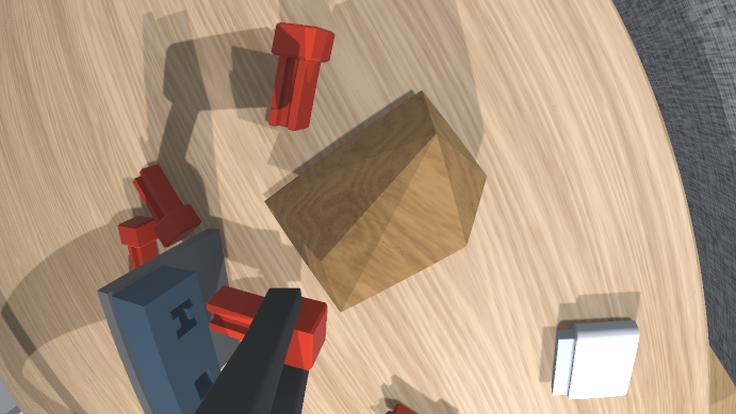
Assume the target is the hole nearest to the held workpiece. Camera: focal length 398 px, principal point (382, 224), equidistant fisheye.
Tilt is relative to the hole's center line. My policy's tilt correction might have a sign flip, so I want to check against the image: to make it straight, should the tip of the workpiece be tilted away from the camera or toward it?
The tip should be tilted away from the camera.
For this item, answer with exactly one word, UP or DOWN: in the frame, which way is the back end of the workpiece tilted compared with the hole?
DOWN
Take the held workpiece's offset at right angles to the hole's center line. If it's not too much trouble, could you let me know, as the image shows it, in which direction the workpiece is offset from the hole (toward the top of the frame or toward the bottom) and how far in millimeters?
Toward the top of the frame, 7 mm
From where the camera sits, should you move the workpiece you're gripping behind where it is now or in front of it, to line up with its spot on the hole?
Behind
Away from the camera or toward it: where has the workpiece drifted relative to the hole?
Toward it
